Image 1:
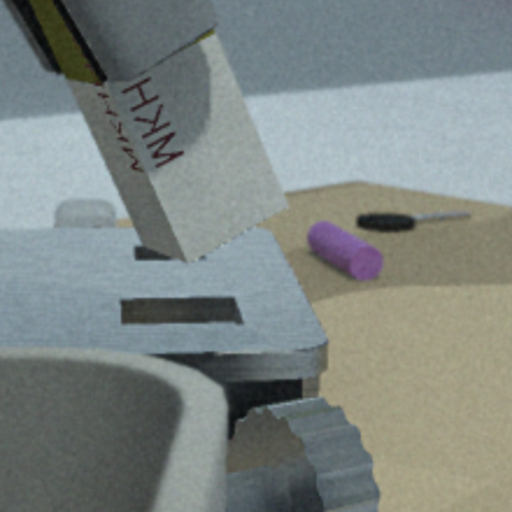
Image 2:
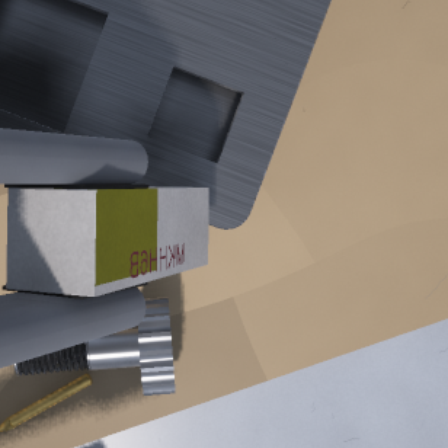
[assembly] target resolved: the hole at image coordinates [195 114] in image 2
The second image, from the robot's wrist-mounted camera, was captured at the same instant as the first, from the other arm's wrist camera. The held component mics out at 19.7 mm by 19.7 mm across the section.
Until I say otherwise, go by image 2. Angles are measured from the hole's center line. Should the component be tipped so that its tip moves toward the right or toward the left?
Its tip should move toward the left.

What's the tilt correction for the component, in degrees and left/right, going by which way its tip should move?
25° left

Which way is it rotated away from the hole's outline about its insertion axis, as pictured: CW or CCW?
CCW

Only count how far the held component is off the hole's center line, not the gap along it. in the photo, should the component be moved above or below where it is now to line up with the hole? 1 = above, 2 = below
1

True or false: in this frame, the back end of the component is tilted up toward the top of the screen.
True

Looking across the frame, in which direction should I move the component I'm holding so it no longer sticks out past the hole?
To the right.

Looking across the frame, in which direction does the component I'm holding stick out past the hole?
To the left.
